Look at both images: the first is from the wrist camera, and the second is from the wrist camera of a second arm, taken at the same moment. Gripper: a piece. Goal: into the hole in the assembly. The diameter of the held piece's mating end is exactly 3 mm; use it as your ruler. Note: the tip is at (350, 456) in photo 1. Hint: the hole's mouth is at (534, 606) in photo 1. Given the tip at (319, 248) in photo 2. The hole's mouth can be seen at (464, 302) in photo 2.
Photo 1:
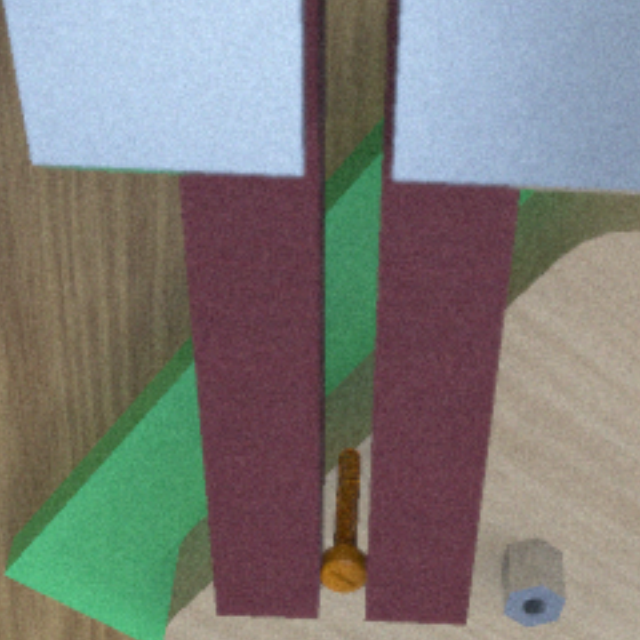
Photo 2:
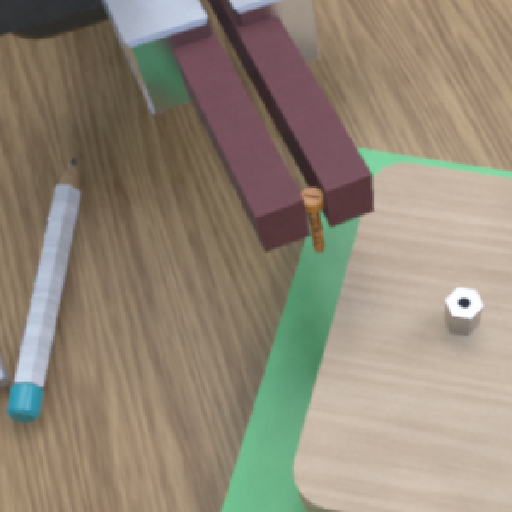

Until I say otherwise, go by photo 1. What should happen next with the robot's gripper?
Shift the piece 25.1 mm right and 32.5 mm to the far side. Then slide it straight in.
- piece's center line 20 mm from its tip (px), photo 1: (343, 569)
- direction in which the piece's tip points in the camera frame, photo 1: [0.02, -0.75, 0.66]
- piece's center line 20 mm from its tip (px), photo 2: (312, 200)
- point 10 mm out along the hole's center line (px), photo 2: (467, 281)
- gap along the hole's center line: 2.3 mm
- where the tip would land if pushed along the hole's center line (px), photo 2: (320, 253)
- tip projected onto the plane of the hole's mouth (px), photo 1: (350, 444)
